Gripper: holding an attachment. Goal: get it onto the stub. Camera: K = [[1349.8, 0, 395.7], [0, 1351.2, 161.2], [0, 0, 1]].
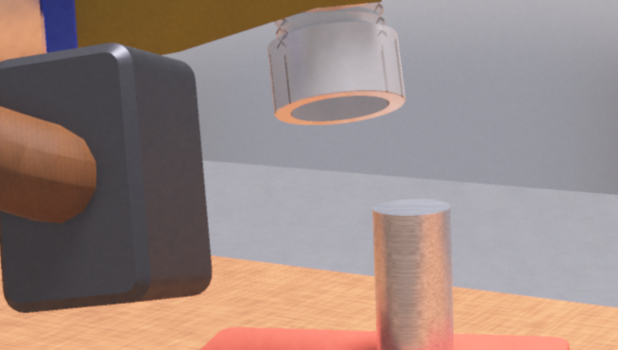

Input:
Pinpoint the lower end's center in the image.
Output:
(340, 108)
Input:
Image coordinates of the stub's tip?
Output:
(411, 207)
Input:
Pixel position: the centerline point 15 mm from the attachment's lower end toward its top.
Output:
(333, 47)
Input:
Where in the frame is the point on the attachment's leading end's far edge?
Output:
(344, 123)
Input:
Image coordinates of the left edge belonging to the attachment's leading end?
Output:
(274, 116)
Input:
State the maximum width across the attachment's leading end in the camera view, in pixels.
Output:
131
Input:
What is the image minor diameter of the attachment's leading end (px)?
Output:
31
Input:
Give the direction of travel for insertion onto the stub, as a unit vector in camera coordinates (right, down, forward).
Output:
[0.03, 0.98, 0.18]
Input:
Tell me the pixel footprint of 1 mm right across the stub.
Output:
3.6
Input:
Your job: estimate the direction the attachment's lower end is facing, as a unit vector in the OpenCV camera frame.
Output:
[0.12, 0.97, -0.19]
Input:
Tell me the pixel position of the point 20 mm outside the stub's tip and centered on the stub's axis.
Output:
(409, 135)
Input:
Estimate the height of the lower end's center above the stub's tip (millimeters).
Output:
35
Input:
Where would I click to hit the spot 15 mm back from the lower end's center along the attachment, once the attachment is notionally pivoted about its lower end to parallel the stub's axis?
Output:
(337, 45)
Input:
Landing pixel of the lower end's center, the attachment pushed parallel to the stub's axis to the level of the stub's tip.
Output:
(345, 254)
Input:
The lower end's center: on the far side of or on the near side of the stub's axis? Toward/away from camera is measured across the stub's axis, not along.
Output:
Near side
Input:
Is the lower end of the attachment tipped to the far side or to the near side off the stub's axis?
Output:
Near side
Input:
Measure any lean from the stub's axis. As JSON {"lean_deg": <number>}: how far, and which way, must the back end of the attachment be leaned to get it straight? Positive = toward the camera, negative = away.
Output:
{"lean_deg": 21}
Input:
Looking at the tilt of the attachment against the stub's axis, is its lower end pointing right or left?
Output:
Right
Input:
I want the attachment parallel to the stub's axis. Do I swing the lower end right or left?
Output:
Left
